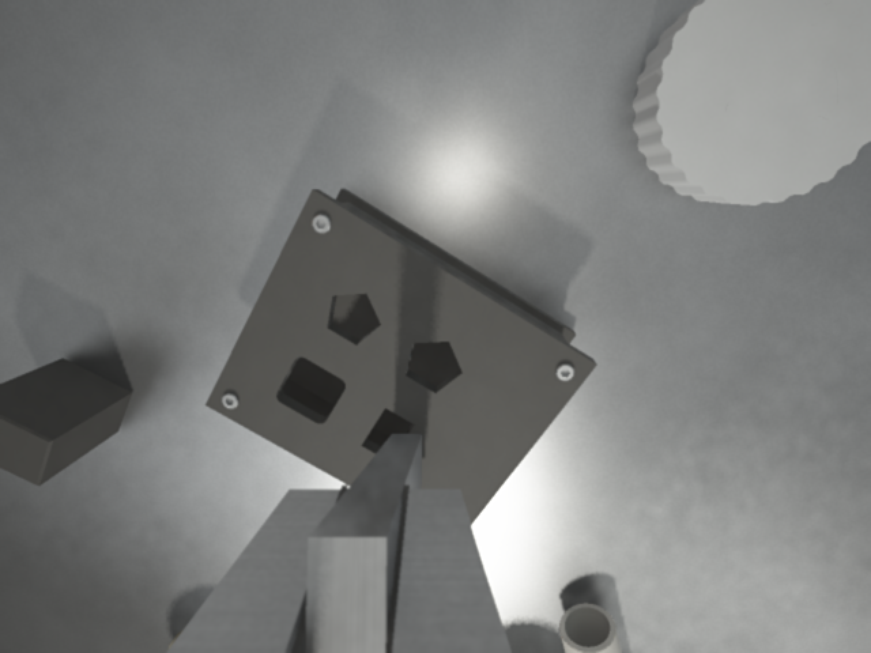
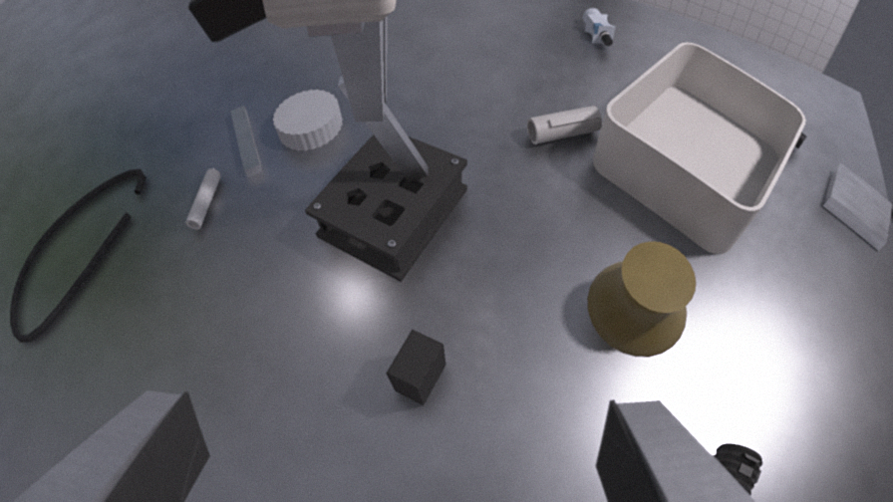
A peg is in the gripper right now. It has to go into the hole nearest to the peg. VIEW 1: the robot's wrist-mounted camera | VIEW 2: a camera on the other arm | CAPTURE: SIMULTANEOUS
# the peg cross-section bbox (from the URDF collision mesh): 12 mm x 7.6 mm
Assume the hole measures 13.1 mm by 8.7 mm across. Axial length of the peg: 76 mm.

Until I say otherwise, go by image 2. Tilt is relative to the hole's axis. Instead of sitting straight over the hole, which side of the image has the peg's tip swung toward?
Right

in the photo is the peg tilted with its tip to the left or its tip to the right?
right

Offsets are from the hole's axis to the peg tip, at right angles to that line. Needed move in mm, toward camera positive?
5 mm

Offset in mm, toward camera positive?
-5 mm

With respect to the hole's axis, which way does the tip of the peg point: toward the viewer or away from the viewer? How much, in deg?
Toward, 6 deg

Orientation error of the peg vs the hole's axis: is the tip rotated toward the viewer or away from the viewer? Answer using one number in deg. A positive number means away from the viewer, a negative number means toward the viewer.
-6

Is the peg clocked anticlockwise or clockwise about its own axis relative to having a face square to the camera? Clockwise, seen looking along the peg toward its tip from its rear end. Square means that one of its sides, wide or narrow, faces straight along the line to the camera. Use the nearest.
Clockwise

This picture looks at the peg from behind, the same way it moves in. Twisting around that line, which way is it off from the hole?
Counterclockwise.

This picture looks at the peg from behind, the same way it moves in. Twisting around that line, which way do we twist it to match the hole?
Clockwise.
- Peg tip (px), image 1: x=407, y=457
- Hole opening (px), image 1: x=387, y=435
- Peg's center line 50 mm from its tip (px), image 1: x=381, y=518
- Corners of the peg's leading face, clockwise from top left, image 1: x=392, y=433, x=422, y=433, x=421, y=482, x=392, y=481
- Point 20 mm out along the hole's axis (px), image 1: x=371, y=481
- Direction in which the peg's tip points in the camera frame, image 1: [0.02, 0.09, 1.00]
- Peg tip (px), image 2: x=418, y=174
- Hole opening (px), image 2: x=410, y=184
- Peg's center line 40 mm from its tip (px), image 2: x=384, y=126
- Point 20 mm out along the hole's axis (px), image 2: x=407, y=161
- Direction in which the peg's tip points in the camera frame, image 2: [0.41, 0.53, 0.75]
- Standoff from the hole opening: 3 mm
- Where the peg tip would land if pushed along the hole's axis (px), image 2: x=418, y=177
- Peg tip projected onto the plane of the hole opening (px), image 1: x=408, y=452

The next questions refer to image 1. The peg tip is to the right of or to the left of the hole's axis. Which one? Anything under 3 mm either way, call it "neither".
Right
